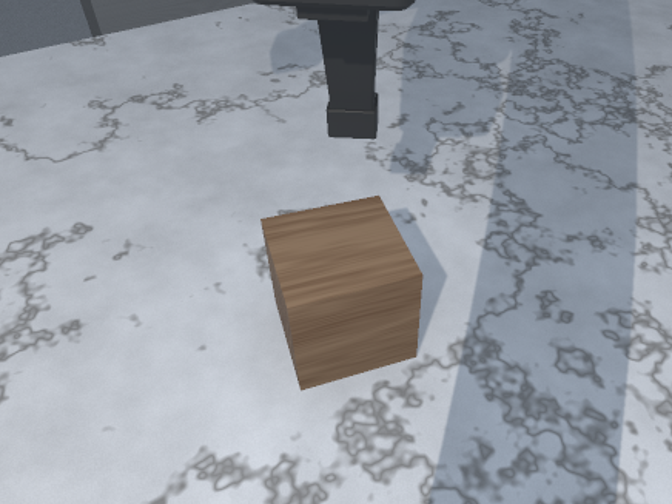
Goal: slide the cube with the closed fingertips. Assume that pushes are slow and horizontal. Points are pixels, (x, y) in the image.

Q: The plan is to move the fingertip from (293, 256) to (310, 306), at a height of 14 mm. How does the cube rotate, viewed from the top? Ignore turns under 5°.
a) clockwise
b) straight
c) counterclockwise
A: c
